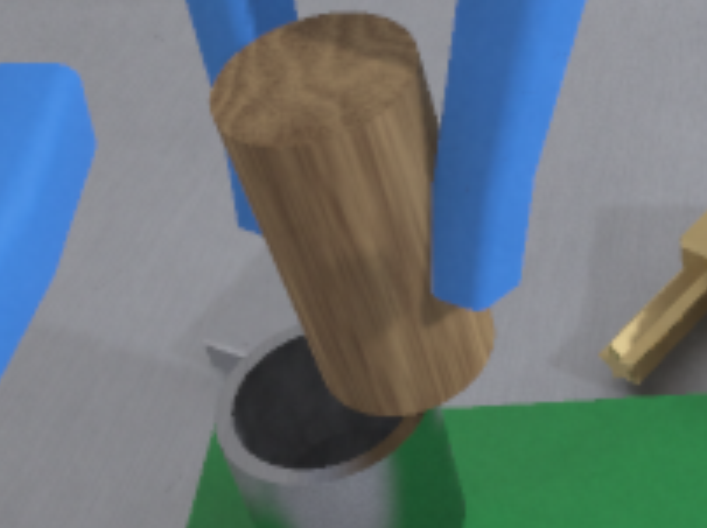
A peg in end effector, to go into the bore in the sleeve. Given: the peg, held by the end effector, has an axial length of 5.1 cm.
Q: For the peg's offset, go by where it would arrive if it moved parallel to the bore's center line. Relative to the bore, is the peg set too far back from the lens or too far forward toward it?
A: Too far back from the lens, 3.8 mm.
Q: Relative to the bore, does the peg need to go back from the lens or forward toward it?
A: Forward toward the lens, 3.8 mm.
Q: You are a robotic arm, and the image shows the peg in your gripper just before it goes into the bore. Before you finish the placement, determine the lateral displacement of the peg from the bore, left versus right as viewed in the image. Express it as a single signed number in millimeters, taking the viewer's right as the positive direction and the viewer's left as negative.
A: +13.8 mm
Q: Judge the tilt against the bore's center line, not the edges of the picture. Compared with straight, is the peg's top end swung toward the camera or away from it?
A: The top end is swung toward the camera.
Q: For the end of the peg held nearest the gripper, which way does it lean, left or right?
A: left
